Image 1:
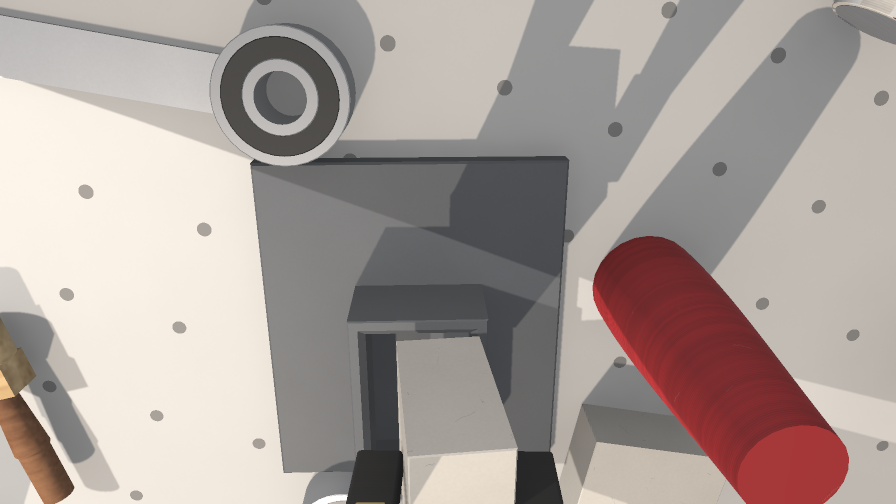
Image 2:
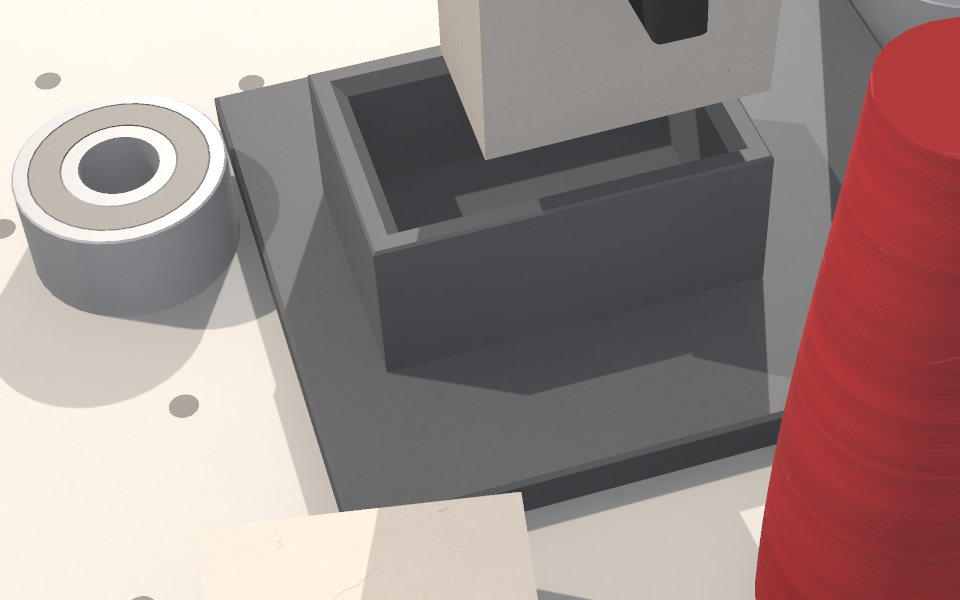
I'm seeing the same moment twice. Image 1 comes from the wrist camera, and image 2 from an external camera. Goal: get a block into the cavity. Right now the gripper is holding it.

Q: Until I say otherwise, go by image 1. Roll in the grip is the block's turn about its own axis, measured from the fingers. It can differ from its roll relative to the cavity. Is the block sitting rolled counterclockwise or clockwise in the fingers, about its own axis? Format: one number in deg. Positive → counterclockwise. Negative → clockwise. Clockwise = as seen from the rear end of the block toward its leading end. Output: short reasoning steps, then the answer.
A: Across its leading end, its midline runs from (398, 407) to (477, 402)
Square in the fingers, that would run from (398, 408) to (477, 402)
So it's rolled about 0°
Final answer: 0
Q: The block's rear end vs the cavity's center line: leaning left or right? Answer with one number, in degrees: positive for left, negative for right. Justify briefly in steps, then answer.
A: Leading end at (438, 405)
30 mm back along its center line: (452, 479)
If it were straight, that would be at (441, 478)
The difference has a component of 10.9 px right
At about 4.28 px/mm, that's 10.9 / 4.28 = 2.5 mm
Its rear end leans asin(2.5 / 30) = 5° that way, so its leading end points left
Final answer: -5
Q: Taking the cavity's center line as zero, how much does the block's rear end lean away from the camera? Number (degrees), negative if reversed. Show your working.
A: Leading end at (438, 405)
30 mm back along its center line: (452, 479)
If it were straight, that would be at (441, 478)
The difference has a component of 1.4 px away from the camera
At about 3.49 px/mm, that's 1.4 / 3.49 = 0.4 mm
Its rear end leans asin(0.4 / 30) = 1° that way, so its leading end points toward the camera
Final answer: 1
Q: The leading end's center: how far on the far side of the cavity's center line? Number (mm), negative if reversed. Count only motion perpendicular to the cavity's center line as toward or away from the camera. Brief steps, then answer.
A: Image 1: leading end at (438, 405), cavity at (419, 411)
Image 2: leading end at (603, 71), cavity at (534, 114)
Let g be the gap along the axis, d the offset away from image 1's camera, and s the offset to the right in image 1
s ≈ 5.4 mm
In image 1 it looks -1.7 mm out along the axis: 0.56 g + 0.83 d - 0.02 s = -1.7
In image 2 it looks 5.7 mm out along the axis: 0.74 g - 0.19 d - 0.65 s = 5.7
Solving: g = 10.2 mm, d = -8.8 mm
Final answer: -8.8
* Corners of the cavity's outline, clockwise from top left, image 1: (364, 337), (471, 335), (469, 478), (372, 481)
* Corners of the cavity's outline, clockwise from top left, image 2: (345, 86), (658, 15), (729, 142), (397, 222)
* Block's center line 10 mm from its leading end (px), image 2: (605, 21)
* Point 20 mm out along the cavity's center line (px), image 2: (531, 8)
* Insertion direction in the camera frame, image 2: [0.04, 0.67, 0.74]
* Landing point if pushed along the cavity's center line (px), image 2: (603, 124)
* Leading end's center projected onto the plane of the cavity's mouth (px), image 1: (437, 385)
